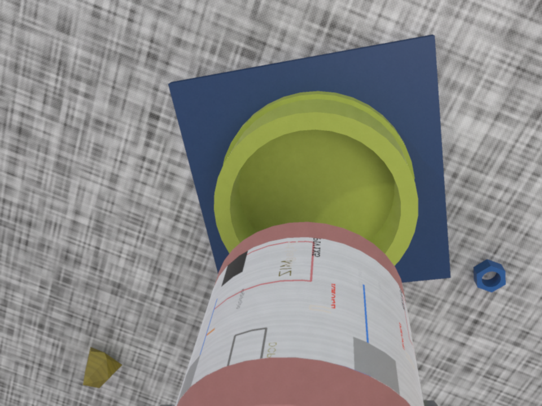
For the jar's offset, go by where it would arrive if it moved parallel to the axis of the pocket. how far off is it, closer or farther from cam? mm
farther, 8.4 mm

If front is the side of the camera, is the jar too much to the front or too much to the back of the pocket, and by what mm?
Too much to the back, 8.4 mm.

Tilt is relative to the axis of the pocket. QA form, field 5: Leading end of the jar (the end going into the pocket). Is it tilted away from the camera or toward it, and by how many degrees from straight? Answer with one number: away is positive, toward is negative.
-7°

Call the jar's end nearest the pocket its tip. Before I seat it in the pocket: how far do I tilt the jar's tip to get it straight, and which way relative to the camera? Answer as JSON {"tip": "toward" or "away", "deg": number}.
{"tip": "away", "deg": 7}
